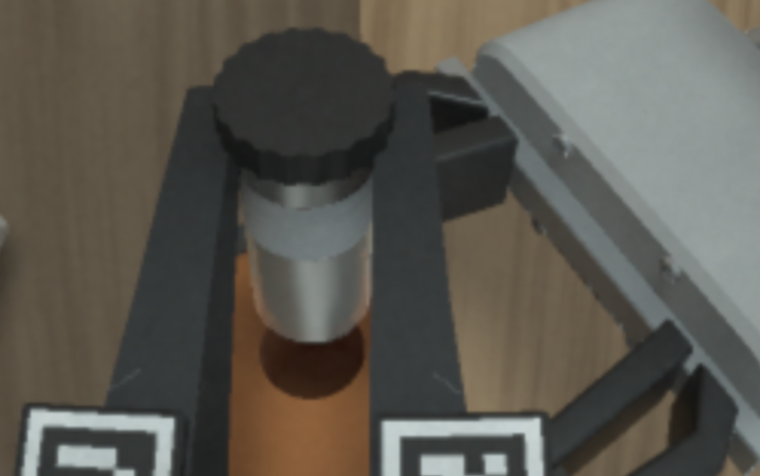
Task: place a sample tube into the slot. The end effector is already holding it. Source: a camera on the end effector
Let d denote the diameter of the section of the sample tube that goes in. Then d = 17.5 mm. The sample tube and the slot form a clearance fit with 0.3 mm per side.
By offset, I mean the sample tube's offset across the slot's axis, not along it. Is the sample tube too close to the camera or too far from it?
Too close
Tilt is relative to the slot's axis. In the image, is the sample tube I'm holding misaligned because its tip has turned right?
No
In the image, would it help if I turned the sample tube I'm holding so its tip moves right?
Yes
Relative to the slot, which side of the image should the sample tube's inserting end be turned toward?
Right
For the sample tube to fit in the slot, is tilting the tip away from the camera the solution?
Yes
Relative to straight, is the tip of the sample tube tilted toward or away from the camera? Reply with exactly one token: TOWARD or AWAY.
TOWARD
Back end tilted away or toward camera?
away
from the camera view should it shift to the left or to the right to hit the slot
to the left
